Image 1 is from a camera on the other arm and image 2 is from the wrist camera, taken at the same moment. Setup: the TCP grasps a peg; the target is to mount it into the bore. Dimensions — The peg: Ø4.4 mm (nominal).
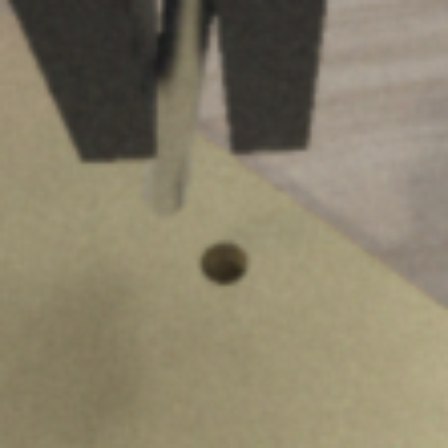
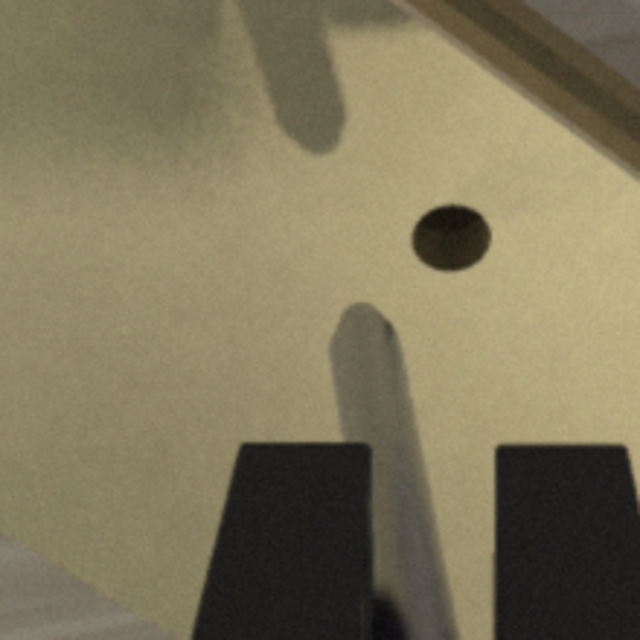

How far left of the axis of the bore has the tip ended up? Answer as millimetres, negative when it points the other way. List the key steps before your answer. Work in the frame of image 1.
Tip at [163, 208], bore at [224, 263]
Gap along the axis ≈ 9.3 mm
Pushed straight in, it lands at [167, 252]
Its miss has a component of 56.9 px left
Scale that way ≈ 9.11 px/mm
Offset = 56.9 / 9.11 = 6.2 mm
So: 6.2

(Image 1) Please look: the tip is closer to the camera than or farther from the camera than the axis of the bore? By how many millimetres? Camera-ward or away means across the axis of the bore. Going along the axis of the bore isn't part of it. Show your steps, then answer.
Image 1: tip at [163, 208], bore at [224, 263]
Image 2: tip at [359, 318], bore at [451, 238]
Let g be the gap along the axis, d the offset away from image 1's camera, and s the offset to the right in image 1
s ≈ -6.2 mm
In image 1 it looks 5.6 mm out along the axis: 0.48 g + 0.88 d + 0.04 s = 5.6
In image 2 it looks 4.1 mm out along the axis: 0.6 g - 0.8 d + 0.05 s = 4.1
Solving: g = 9.4 mm, d = 1.5 mm
So: 1.5 mm farther

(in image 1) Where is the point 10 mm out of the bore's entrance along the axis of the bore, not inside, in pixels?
[224, 216]

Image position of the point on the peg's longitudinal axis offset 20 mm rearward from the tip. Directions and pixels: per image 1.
[177, 94]

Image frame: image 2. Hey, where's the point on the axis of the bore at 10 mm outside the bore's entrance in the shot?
[461, 341]

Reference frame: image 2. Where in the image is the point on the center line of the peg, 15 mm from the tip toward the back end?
[392, 501]

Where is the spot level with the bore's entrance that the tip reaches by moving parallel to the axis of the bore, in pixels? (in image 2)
[357, 223]

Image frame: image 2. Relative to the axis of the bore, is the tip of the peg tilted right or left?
Left

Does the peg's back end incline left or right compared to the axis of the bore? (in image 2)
Right
